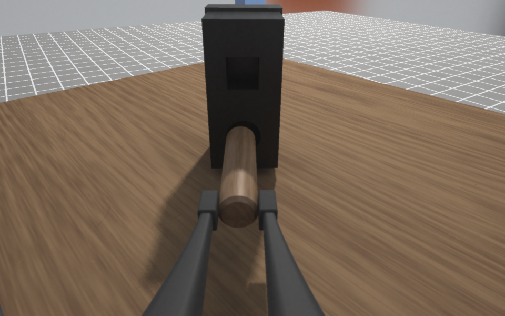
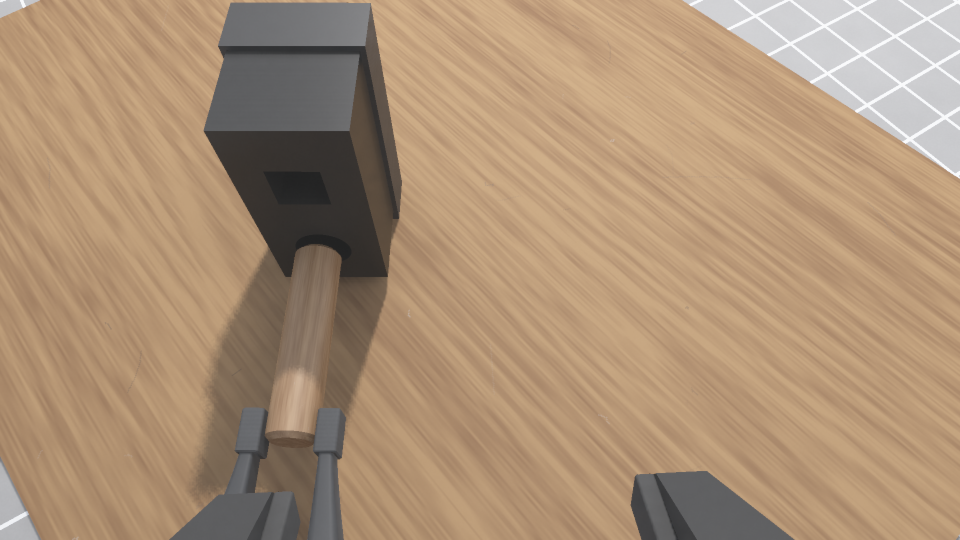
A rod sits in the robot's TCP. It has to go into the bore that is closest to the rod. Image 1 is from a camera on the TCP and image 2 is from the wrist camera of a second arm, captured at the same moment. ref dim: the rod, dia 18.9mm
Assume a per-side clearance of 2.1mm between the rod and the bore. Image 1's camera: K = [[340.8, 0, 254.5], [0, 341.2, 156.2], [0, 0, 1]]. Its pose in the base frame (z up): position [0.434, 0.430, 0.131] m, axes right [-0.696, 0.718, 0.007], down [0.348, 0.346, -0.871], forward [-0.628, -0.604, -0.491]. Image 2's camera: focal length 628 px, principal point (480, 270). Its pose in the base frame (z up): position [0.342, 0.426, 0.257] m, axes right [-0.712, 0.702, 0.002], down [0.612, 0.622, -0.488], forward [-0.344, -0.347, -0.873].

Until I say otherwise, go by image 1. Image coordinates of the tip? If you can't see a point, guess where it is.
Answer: (240, 138)
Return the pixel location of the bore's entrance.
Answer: (243, 136)
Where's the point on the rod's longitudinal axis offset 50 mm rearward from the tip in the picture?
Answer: (239, 180)
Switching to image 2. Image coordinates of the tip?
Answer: (319, 253)
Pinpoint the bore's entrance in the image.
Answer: (323, 249)
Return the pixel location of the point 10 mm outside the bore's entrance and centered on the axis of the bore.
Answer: (320, 270)
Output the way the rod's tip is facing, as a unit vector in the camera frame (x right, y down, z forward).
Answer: [0.00, -0.87, 0.49]
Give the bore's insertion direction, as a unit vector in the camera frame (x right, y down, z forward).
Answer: [0.00, -0.87, 0.49]
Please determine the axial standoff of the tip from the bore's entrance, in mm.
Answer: 1.9 mm
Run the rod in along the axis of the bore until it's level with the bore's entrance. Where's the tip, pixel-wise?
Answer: (319, 249)
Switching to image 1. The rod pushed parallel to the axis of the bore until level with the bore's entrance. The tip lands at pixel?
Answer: (240, 137)
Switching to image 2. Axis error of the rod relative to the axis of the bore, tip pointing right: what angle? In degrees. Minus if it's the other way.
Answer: 0
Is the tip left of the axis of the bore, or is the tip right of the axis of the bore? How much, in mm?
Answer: left, 1.6 mm
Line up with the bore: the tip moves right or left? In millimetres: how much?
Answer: right, 1.6 mm
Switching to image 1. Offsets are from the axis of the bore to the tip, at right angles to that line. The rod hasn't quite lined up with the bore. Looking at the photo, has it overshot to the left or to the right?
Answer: It has overshot to the left.
